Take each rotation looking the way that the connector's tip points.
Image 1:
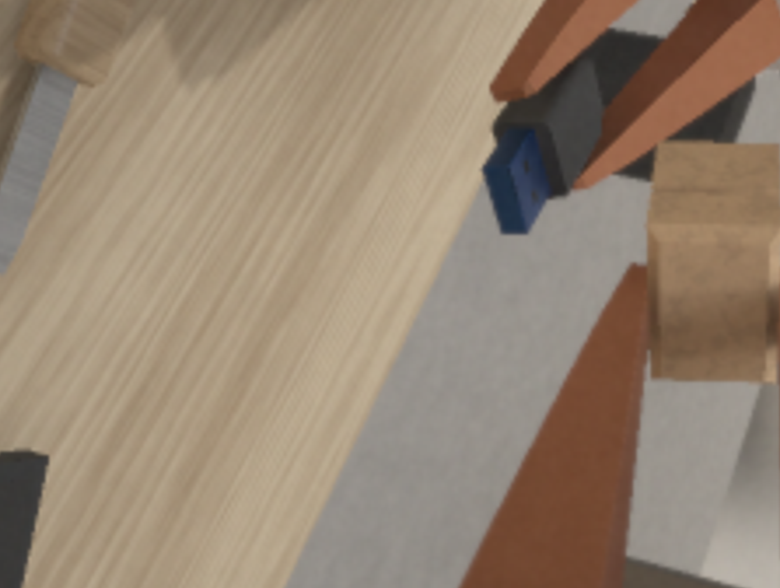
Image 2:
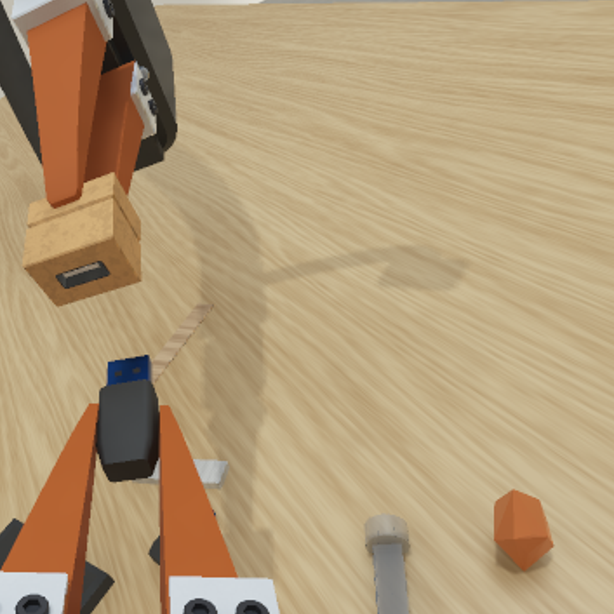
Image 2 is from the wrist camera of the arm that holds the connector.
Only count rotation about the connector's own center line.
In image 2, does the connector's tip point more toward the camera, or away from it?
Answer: away
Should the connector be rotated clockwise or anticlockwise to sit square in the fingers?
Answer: clockwise
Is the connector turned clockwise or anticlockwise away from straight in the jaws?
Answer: anticlockwise
